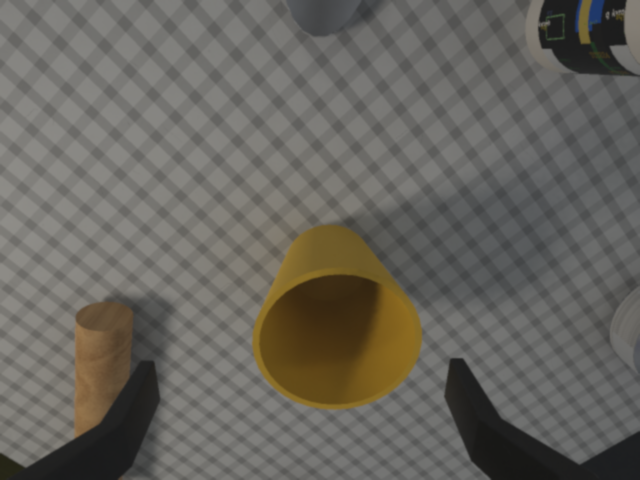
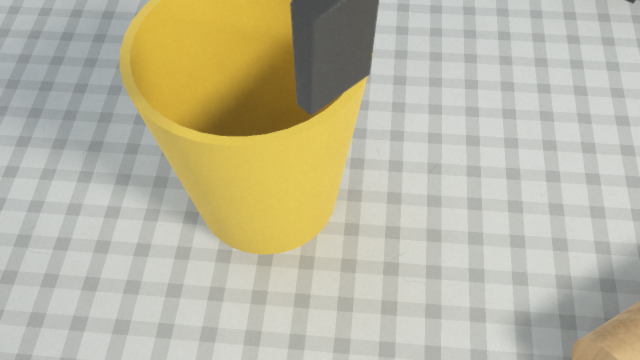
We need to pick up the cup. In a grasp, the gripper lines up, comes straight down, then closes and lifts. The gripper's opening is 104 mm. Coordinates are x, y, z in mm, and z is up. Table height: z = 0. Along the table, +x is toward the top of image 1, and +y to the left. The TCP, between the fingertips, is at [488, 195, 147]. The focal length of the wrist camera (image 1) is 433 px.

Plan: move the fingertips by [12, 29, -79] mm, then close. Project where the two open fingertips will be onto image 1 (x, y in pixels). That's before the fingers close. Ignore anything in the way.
[145, 257] and [348, 257]

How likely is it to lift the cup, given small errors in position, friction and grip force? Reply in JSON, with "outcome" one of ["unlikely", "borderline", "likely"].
{"outcome": "unlikely"}

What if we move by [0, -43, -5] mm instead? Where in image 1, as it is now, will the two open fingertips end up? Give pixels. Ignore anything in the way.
[278, 369] and [555, 367]
